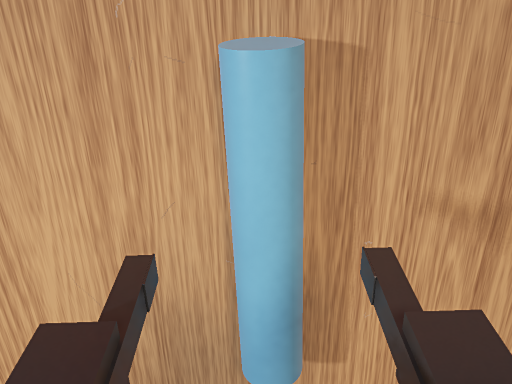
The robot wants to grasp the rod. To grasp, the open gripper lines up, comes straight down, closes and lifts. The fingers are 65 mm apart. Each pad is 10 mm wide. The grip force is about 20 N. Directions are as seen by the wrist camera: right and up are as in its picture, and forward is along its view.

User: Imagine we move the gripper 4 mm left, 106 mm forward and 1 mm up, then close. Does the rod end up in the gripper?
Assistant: Yes

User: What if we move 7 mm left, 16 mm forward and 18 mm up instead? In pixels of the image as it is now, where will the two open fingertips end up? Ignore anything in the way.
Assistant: [147, 208] and [330, 202]

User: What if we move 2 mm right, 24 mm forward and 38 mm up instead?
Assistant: [175, 152] and [350, 147]

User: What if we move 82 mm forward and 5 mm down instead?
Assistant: [192, 249] and [323, 245]

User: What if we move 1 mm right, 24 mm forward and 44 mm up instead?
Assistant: [172, 137] and [348, 131]

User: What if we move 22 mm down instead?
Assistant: [156, 336] and [361, 330]

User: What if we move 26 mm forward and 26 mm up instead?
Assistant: [171, 186] and [345, 180]

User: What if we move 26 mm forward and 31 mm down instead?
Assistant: [172, 338] and [346, 332]
